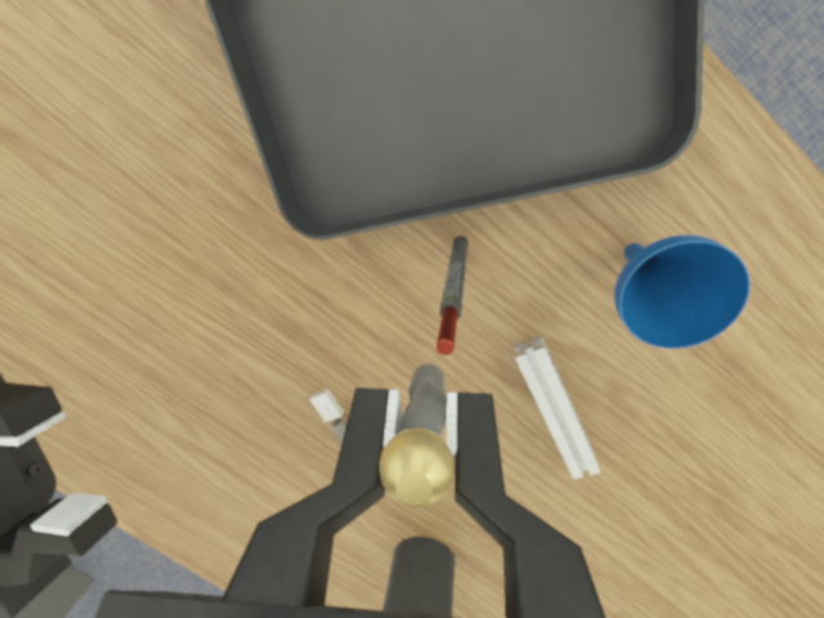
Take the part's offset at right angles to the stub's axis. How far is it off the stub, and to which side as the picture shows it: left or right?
3.8 mm to the left
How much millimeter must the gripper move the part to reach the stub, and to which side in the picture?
3.8 mm to the right
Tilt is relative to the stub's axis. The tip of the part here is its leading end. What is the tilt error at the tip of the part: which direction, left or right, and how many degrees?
Left, 2°
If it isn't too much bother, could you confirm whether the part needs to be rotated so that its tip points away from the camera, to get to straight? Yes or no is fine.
No
